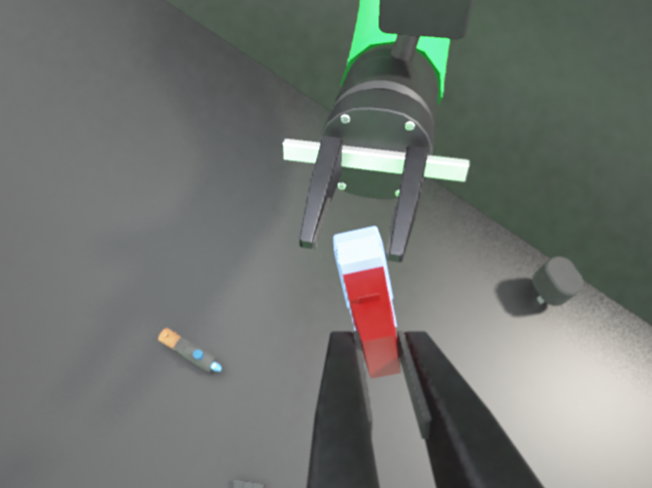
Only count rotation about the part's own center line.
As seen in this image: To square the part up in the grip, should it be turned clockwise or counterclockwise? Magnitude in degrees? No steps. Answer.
clockwise, 13°

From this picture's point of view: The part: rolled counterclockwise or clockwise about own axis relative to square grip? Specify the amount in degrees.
counterclockwise, 13°

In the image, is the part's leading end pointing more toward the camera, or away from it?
away

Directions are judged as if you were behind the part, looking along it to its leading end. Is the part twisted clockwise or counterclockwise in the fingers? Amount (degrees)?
counterclockwise, 13°
